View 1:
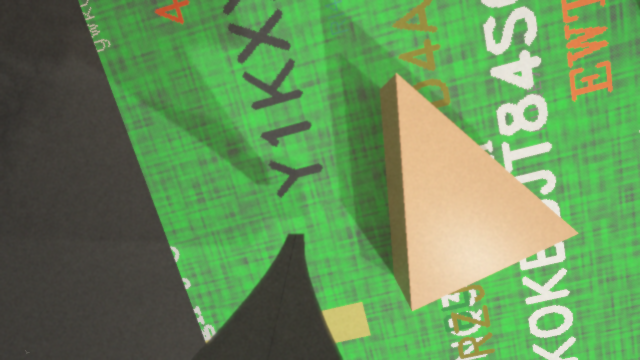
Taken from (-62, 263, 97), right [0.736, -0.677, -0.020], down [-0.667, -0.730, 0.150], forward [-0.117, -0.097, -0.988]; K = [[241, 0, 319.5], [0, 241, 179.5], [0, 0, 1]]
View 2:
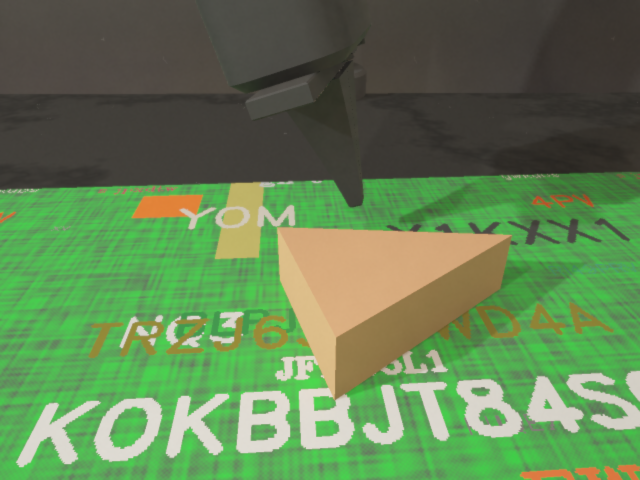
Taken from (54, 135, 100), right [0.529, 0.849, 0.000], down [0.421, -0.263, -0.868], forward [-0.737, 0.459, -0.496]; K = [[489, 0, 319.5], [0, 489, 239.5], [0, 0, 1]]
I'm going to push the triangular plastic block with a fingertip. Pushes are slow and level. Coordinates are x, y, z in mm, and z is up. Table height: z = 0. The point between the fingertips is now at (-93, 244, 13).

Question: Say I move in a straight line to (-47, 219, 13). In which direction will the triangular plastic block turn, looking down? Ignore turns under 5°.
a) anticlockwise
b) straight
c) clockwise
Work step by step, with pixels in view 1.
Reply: The push goes from (296, 238) to (438, 207).
In view 1, it goes mostly right.
The center of mass is at (446, 203).
The push's line passes through the center of mass.
Pushing right, through the center of mass, slides it with almost no turn.
Answer: b

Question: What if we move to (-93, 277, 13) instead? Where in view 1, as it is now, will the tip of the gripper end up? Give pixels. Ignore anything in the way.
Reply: (233, 172)

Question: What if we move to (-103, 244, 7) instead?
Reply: (279, 248)

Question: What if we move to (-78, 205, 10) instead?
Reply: (394, 282)
